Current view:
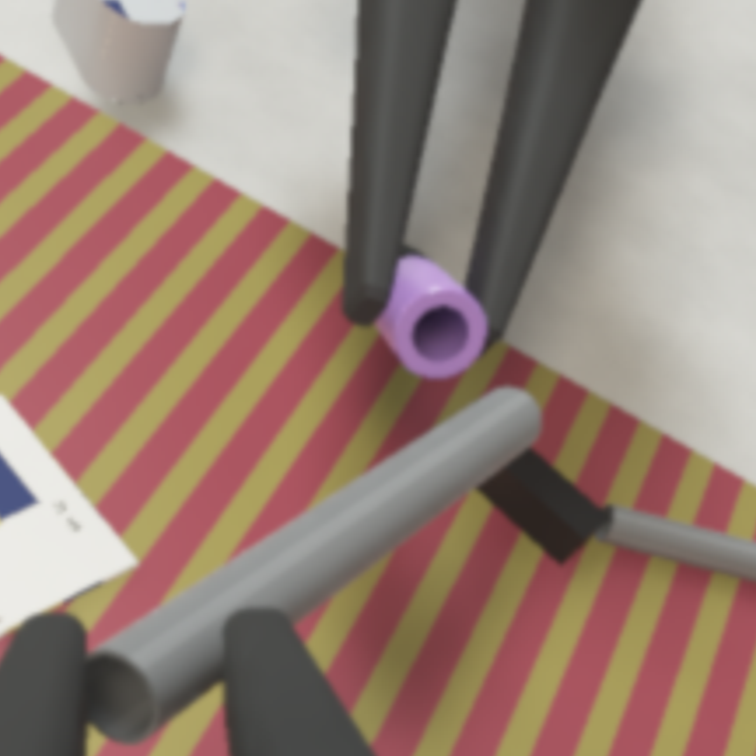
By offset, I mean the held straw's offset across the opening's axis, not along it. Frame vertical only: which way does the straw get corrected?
Toward the top

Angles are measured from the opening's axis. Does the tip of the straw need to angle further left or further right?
Further left

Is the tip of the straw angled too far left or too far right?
Too far right

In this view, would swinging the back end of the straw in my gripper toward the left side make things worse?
Yes
